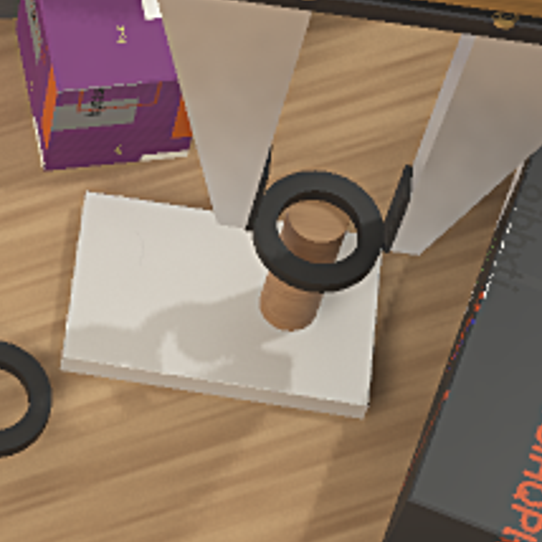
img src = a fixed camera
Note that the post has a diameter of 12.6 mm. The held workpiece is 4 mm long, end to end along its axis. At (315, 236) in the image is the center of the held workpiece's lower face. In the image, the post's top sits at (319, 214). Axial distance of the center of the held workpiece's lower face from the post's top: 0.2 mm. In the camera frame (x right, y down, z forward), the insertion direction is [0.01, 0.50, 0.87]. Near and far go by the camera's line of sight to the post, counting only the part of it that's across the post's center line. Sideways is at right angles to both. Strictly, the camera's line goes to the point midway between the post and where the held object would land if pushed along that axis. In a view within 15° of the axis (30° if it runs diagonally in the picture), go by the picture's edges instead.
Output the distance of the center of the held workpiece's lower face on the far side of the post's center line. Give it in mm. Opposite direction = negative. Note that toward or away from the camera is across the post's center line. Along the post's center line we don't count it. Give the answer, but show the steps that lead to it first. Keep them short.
Leading end at (315, 236), post at (319, 214)
Gap along the axis ≈ 0.2 mm
Pushed straight on, it lands at (315, 236)
Its miss has a component of 21.8 px towards the camera
Scale that way ≈ 4.25 px/mm
Offset = 21.8 / 4.25 = 5.1 mm
=> -5.1

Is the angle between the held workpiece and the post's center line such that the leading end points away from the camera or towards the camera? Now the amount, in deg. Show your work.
Leading end at (315, 236)
10 mm back along its center line: (323, 213)
If it were straight, that would be at (323, 213)
The difference has a component of 0.0 px away from the camera
At about 4.31 px/mm, that's 0.0 / 4.31 = 0.0 mm
Its upper end leans asin(0.0 / 10) = 0° that way
=> 0°

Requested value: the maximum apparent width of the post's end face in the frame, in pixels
63 px

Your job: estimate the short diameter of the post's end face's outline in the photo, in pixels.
53 px

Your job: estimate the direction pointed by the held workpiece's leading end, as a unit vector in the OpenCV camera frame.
[0.01, 0.50, 0.87]

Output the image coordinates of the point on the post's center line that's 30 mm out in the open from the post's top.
(343, 142)

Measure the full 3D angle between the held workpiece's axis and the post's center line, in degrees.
0°
